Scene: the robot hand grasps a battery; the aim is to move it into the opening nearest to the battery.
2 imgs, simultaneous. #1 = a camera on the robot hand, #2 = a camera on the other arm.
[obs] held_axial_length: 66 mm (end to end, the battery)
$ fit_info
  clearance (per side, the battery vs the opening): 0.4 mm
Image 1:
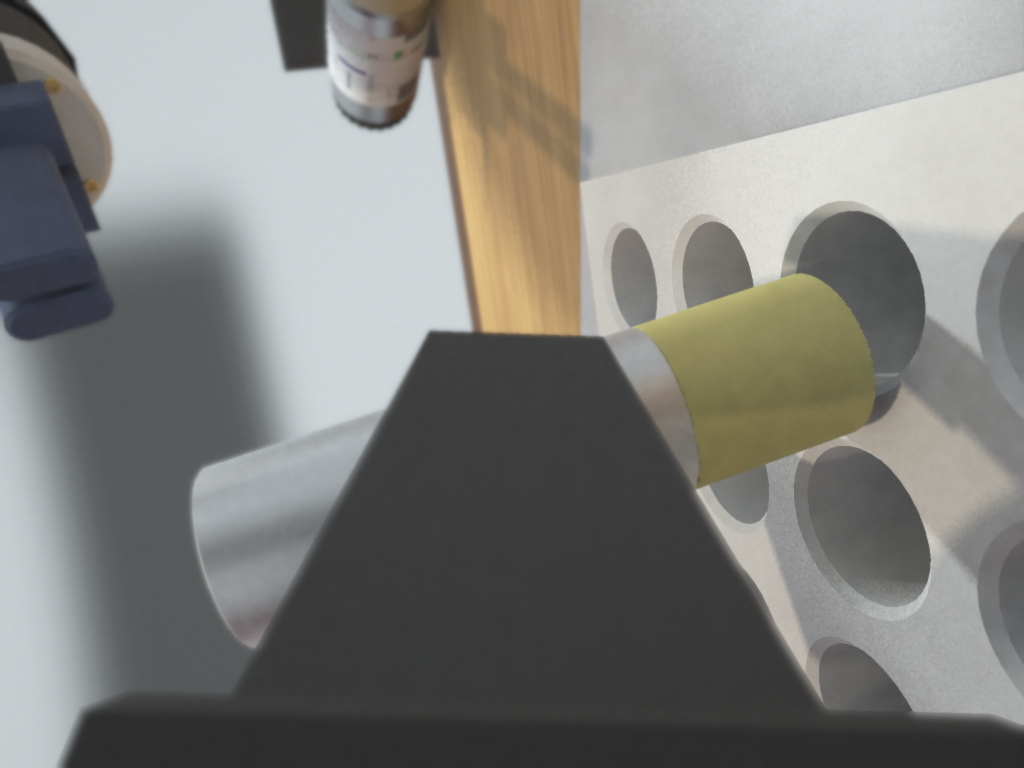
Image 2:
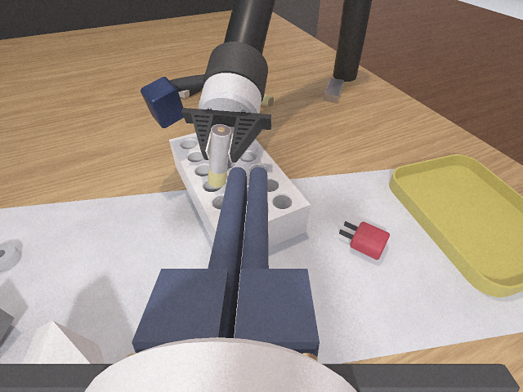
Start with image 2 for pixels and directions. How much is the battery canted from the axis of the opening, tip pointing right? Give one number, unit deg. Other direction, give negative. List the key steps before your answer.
Tip at (216, 181)
50 mm back along its center line: (220, 143)
If it were straight, that would be at (211, 141)
The difference has a component of 8.4 px right
At about 1.09 px/mm, that's 8.4 / 1.09 = 7.7 mm
Its back end leans asin(7.7 / 50) = 9° that way, so its tip points left
Final answer: -9
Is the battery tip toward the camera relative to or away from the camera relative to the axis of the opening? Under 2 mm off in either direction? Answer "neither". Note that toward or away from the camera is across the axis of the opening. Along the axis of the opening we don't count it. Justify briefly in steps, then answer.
Image 2: tip at (216, 181), opening at (212, 184)
Image 1: tip at (820, 353), opening at (843, 301)
Let g be the gap along the axis, d the offset away from image 2's camera, and s the offset to the right in image 2
s ≈ 5.1 mm
In image 2 it looks 2.8 mm out along the axis: 0.73 g + 0.68 d - 0.01 s = 2.8
In image 1 it looks 3.3 mm out along the axis: 0.77 g - 0.57 d + 0.3 s = 3.3
Solving: g = 3.0 mm, d = 1.0 mm
Final answer: neither
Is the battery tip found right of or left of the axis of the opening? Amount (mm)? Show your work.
Tip at (216, 181), opening at (212, 184)
Gap along the axis ≈ 3.0 mm
Pushed straight in, it lands at (217, 183)
Its miss has a component of 5.0 px right
Scale that way ≈ 0.97 px/mm
Offset = 5.0 / 0.97 = 5.2 mm
Final answer: 5.2 mm right
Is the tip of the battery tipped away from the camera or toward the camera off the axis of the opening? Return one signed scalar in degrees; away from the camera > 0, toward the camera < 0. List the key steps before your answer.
Tip at (216, 181)
50 mm back along its center line: (220, 143)
If it were straight, that would be at (211, 141)
The difference has a component of 1.9 px toward the camera
At about 0.64 px/mm, that's 1.9 / 0.64 = 3.0 mm
Its back end leans asin(3.0 / 50) = 3° that way, so its tip points away from the camera
Final answer: 3
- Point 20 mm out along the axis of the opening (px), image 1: (679, 336)
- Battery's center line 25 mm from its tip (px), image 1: (608, 426)
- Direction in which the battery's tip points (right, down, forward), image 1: [0.94, -0.31, 0.12]
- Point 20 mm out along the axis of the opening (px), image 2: (210, 170)
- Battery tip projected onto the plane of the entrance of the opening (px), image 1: (842, 348)
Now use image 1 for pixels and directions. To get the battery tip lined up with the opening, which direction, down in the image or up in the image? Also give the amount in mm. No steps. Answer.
4.9 mm up
